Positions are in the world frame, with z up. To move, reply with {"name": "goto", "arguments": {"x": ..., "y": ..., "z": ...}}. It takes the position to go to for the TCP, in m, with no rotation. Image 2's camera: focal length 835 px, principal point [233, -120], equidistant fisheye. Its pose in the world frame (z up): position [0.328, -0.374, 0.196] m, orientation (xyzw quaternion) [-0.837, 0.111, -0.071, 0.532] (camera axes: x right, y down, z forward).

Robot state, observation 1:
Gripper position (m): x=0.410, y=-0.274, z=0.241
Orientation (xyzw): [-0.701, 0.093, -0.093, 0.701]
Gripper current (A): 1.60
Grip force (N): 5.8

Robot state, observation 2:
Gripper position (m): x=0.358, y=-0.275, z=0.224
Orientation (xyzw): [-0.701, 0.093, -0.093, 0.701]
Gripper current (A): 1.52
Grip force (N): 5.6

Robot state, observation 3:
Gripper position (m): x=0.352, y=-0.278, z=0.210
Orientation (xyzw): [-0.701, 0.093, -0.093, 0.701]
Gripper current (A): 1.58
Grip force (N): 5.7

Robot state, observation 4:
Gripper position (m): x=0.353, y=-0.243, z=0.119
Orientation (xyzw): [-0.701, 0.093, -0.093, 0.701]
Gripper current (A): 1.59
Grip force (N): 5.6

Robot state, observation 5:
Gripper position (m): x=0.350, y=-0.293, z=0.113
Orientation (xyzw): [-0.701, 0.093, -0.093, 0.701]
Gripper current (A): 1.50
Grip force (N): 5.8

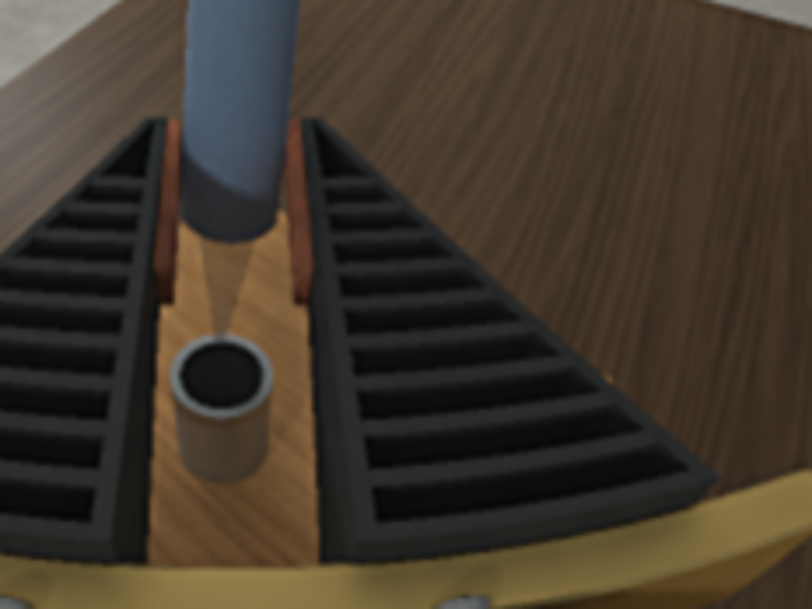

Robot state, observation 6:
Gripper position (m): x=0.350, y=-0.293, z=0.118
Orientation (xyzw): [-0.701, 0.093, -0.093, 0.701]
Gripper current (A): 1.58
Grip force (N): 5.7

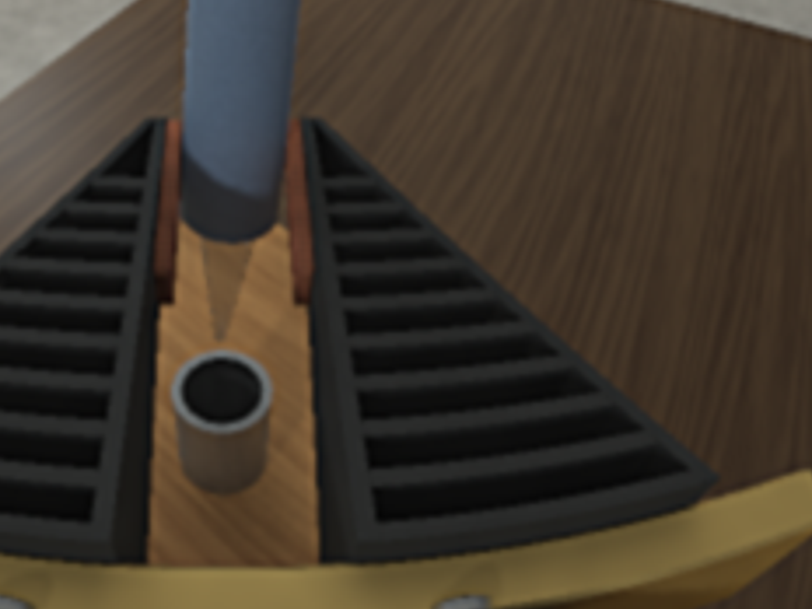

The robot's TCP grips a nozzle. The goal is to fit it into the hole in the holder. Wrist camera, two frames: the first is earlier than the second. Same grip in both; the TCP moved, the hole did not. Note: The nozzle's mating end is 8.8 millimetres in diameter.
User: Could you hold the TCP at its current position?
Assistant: {"name": "goto", "arguments": {"x": 0.350, "y": -0.293, "z": 0.118}}
